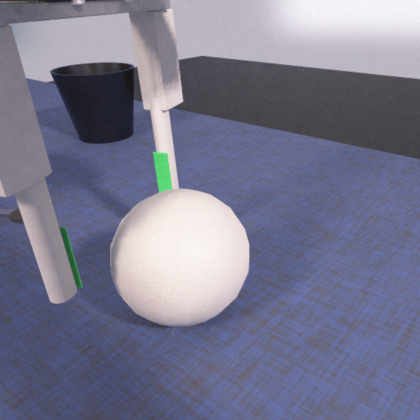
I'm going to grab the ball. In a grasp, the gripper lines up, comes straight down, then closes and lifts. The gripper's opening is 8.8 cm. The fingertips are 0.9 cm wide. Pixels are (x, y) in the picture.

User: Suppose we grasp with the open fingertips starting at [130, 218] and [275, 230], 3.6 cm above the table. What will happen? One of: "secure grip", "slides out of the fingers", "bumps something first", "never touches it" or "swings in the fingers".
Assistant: slides out of the fingers
